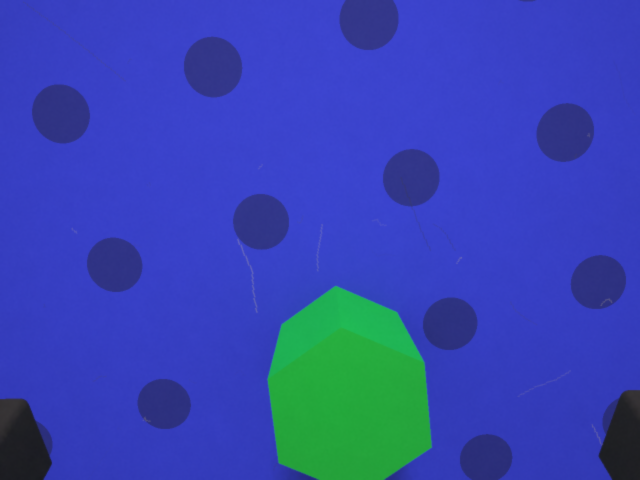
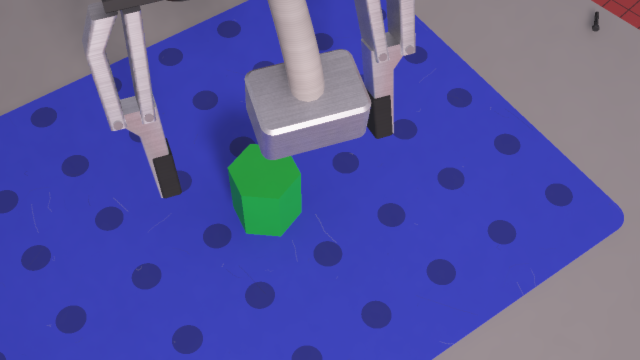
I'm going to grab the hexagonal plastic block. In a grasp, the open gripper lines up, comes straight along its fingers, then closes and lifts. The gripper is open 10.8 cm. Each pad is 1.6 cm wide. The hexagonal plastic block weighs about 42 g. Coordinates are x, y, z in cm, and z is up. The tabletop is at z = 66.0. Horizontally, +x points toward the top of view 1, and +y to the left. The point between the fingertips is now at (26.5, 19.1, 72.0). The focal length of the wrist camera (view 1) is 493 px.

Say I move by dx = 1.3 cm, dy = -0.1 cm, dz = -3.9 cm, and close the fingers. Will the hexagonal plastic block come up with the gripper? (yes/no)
yes

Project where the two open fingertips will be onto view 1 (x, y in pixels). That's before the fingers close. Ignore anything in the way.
(124, 309) and (531, 303)

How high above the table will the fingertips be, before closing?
2.1 cm
